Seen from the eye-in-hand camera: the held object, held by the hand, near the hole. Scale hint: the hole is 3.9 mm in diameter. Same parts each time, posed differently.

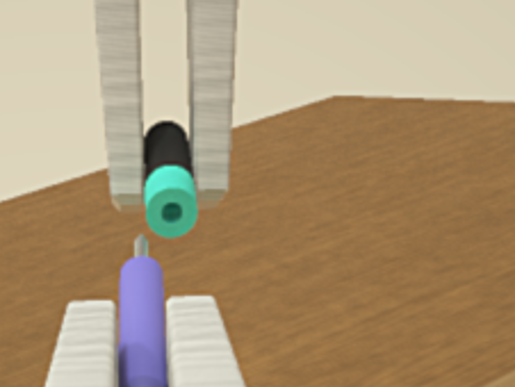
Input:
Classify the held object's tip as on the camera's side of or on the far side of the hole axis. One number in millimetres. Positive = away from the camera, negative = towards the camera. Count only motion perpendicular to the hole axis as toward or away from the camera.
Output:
-3.0
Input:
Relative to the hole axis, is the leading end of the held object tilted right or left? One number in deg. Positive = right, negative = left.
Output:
0.5
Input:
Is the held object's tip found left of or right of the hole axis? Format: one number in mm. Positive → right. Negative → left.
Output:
-5.5
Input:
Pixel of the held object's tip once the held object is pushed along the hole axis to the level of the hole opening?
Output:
(139, 199)

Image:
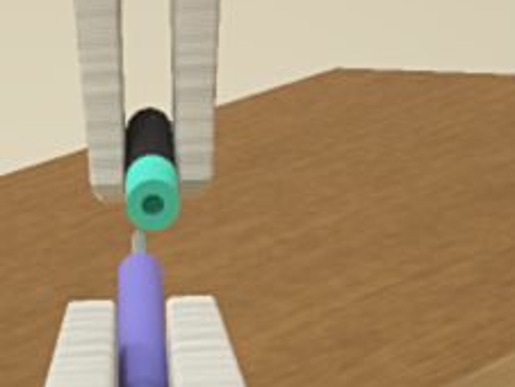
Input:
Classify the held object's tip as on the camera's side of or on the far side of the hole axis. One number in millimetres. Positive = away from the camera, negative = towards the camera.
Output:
-0.5
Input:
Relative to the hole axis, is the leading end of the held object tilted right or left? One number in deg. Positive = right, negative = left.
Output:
-0.1
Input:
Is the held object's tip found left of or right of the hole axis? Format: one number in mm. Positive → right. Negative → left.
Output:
-2.7
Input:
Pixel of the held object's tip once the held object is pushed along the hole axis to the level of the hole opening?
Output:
(137, 203)

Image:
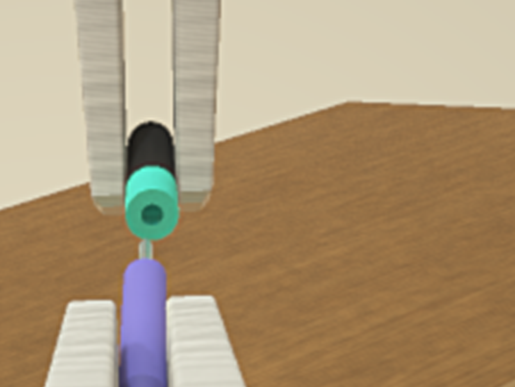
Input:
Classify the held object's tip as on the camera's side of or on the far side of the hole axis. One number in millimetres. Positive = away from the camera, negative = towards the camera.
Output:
-0.3
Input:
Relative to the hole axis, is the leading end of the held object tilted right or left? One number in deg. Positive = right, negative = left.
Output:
0.9
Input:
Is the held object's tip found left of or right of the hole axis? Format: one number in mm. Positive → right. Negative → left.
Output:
-1.1
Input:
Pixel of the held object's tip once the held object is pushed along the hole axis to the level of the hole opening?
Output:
(145, 213)

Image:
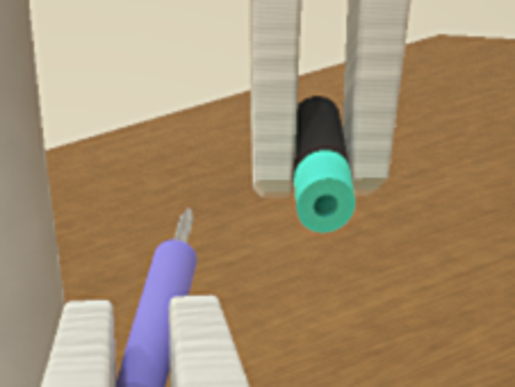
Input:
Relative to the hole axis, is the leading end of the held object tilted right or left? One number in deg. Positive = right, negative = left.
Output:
6.7
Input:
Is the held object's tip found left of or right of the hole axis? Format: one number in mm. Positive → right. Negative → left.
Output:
-21.9
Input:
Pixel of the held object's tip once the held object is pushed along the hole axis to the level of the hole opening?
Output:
(189, 207)

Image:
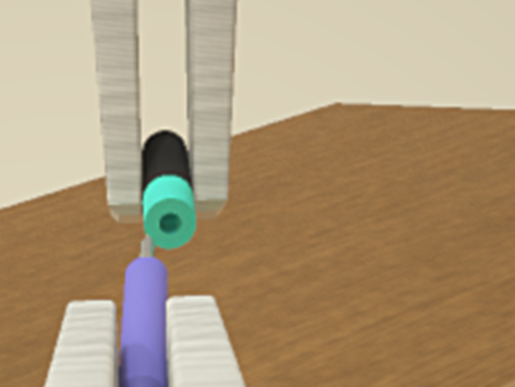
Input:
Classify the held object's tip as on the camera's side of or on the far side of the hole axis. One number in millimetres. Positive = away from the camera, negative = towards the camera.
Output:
-3.1
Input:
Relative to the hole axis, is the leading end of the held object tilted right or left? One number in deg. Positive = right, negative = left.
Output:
2.0
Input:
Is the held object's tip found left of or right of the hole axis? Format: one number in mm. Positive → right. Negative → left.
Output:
-3.9
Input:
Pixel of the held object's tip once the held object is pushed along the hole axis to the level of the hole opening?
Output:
(146, 209)
